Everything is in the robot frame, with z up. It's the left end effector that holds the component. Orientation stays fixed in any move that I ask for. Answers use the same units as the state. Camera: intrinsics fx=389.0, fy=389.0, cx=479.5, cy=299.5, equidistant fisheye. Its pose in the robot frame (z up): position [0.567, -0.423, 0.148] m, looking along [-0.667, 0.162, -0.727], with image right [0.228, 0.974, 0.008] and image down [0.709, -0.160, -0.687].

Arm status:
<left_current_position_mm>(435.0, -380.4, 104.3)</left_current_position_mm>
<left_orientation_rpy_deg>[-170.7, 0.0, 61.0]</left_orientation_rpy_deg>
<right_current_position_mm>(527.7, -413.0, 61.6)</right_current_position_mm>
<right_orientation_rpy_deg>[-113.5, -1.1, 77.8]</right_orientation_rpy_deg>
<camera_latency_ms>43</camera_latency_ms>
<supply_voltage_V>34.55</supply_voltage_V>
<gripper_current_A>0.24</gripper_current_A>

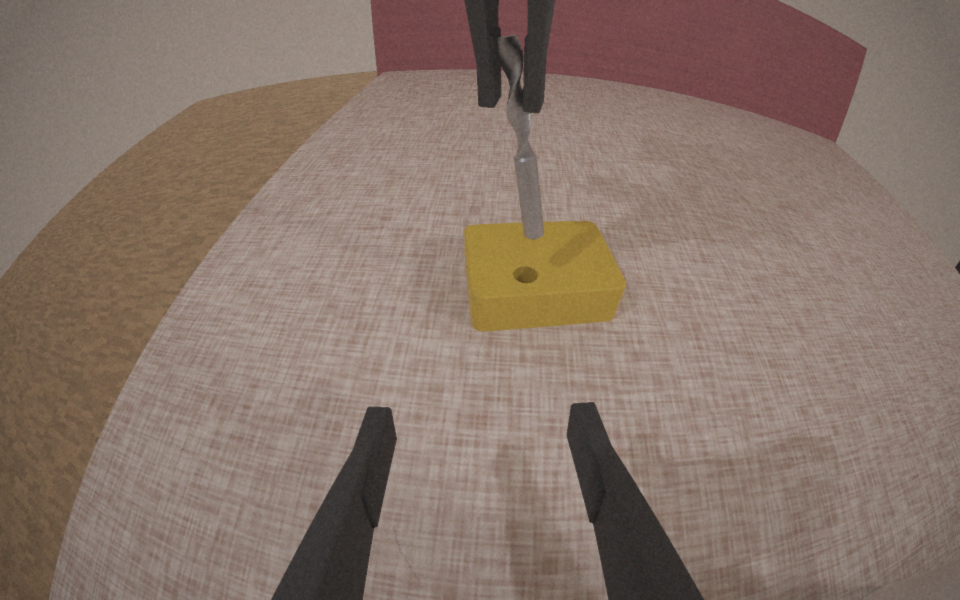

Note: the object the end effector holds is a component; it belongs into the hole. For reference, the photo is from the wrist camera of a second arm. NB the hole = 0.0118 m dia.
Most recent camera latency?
43 ms
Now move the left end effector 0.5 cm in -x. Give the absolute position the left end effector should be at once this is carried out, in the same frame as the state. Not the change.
(430.0, -380.4, 104.3)
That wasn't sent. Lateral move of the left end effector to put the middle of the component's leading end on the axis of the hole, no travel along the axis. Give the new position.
(433.8, -381.8, 104.3)
